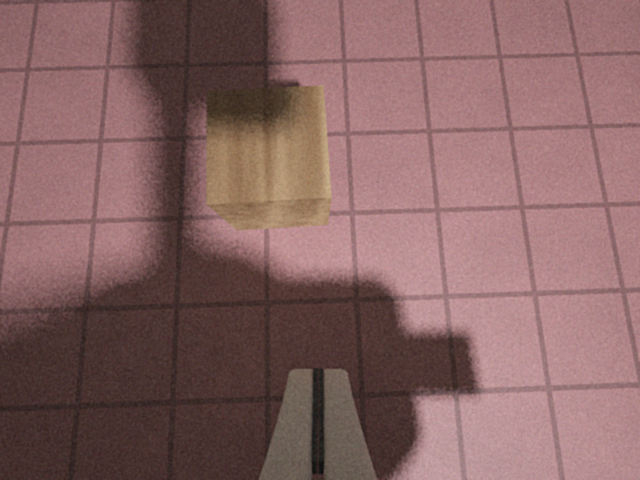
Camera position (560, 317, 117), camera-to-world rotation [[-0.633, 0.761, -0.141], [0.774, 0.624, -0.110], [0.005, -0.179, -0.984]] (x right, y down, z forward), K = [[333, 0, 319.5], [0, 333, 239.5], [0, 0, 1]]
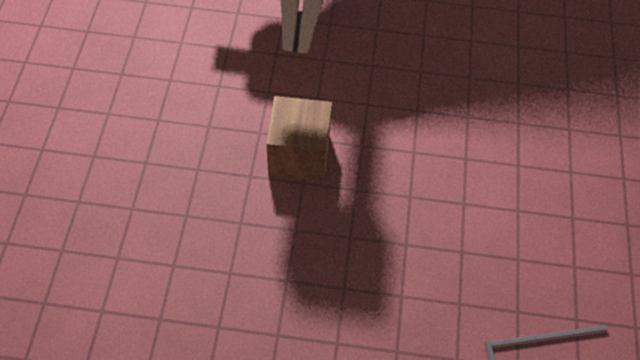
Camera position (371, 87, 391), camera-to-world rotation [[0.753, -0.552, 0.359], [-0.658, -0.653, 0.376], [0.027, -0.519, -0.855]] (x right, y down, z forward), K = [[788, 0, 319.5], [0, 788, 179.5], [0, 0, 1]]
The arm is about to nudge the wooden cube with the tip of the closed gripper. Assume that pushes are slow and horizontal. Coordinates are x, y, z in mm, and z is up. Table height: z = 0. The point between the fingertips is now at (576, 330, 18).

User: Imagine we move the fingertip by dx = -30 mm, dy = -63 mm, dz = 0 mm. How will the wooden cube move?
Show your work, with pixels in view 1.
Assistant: The push goes from (318, 373) to (223, 160).
In view 1, it goes mostly up.
The center of mass is at (274, 166).
The push's line passes left of the center of mass.
Pushing up, left of the center of mass, turns it clockwise.
Answer: It slides, and turns clockwise by about 40° (seen from above).
